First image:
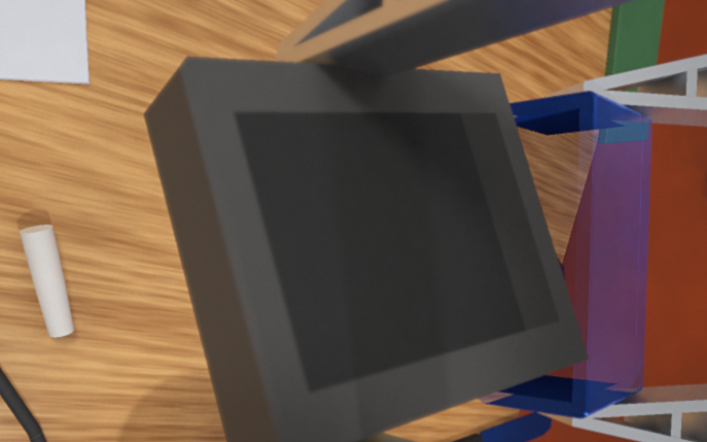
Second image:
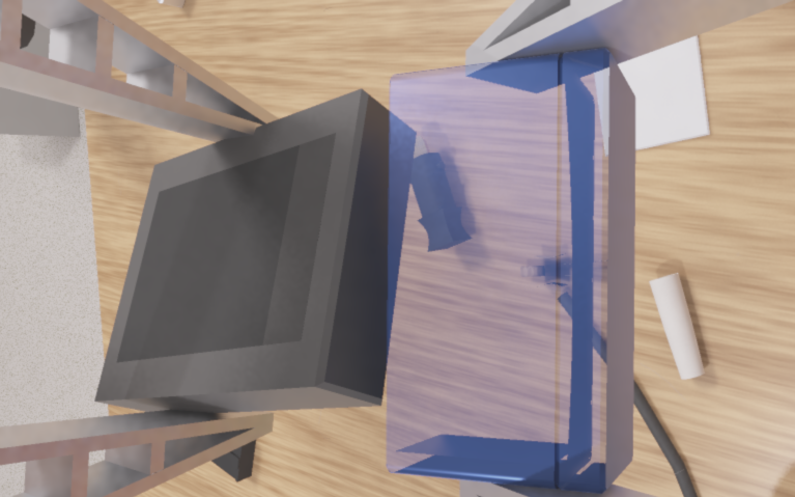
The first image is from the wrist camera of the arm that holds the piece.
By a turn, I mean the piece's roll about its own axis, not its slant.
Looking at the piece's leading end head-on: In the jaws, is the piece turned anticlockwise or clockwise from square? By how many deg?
Clockwise, 16 deg
